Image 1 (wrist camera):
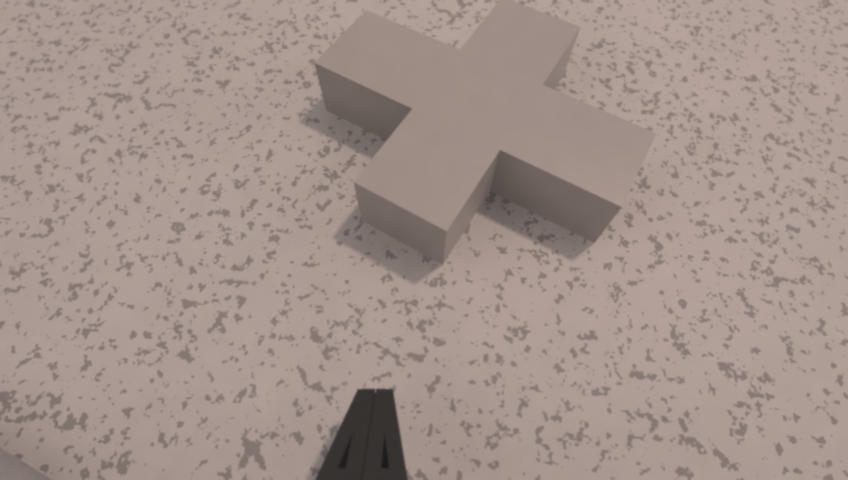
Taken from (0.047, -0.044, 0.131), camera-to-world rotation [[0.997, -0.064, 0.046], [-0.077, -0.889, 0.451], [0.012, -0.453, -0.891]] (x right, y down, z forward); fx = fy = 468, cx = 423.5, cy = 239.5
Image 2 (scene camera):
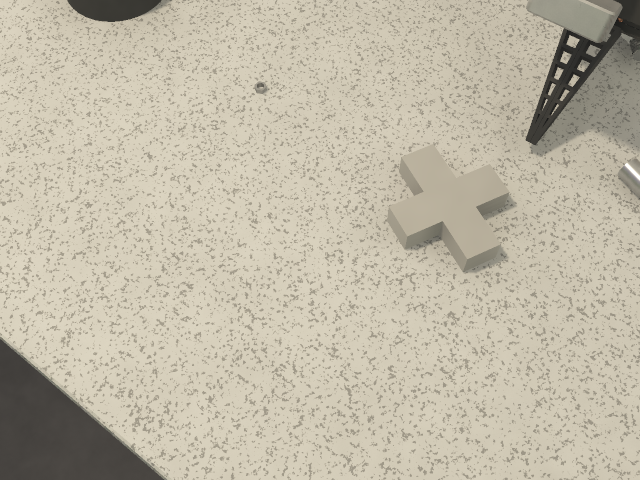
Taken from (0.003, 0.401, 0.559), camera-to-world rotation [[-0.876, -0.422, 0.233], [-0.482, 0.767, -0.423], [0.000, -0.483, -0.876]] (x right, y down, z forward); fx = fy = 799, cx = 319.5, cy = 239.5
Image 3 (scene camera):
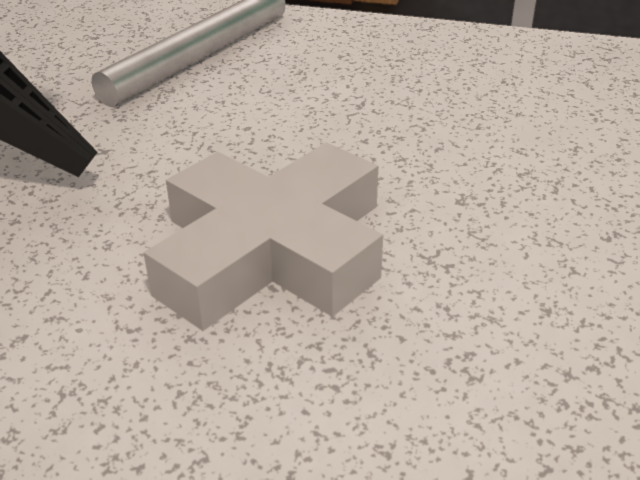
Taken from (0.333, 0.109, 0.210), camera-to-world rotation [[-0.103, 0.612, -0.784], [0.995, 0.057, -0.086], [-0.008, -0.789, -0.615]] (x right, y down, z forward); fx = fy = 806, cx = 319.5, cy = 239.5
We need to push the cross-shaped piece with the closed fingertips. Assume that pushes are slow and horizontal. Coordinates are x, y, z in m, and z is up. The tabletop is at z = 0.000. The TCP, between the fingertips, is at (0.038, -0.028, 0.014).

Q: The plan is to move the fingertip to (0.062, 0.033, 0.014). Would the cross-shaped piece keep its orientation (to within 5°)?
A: Yes.

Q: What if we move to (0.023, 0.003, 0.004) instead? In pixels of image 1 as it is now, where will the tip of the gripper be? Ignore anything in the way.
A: (323, 300)

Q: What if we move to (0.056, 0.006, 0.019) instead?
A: (439, 262)

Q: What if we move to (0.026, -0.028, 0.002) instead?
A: (335, 418)

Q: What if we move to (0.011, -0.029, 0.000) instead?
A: (276, 427)
